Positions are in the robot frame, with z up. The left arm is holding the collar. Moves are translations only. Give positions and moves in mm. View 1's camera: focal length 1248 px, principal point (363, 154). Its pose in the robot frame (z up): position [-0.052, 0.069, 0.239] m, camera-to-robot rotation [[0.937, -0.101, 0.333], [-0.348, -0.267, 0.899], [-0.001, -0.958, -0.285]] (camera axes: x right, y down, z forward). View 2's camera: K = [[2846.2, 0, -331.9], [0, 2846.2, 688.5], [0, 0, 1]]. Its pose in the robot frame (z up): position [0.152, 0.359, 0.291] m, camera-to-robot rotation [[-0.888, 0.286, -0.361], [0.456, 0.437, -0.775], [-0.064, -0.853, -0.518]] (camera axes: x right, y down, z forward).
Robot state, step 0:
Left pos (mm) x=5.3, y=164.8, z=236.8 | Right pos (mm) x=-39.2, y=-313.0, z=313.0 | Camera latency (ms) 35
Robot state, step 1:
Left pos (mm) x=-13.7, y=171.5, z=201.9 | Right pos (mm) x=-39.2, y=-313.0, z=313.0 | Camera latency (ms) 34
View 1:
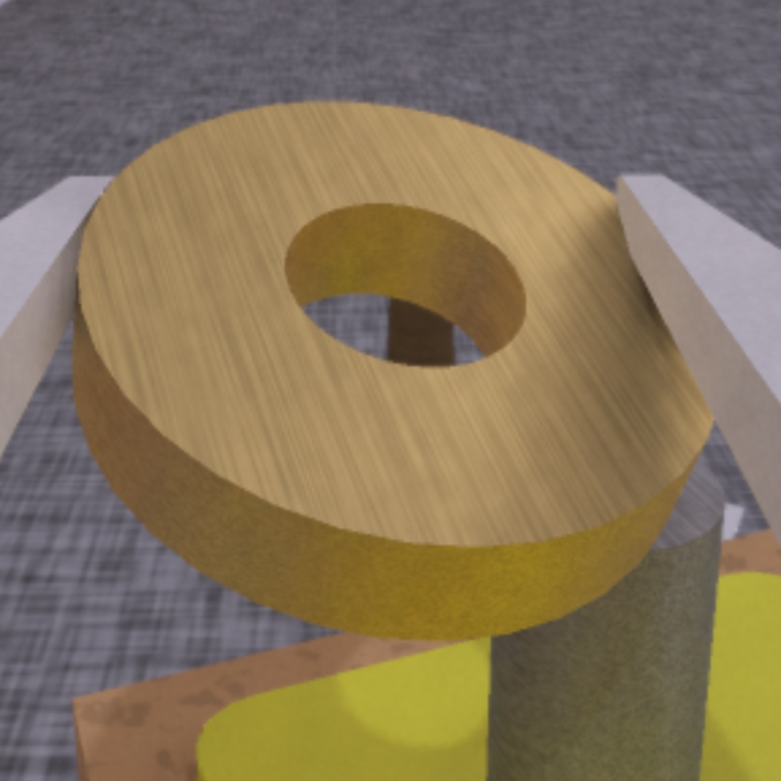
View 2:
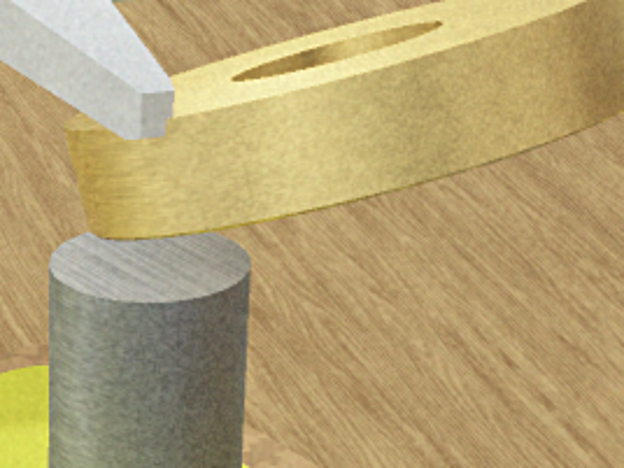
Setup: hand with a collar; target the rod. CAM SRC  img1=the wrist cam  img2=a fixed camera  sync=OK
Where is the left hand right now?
x=-13.7, y=171.5, z=201.9
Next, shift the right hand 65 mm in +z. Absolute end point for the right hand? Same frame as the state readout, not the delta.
x=-39.2, y=-313.0, z=378.0
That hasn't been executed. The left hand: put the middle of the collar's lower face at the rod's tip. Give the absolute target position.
x=3.4, y=162.1, z=192.7
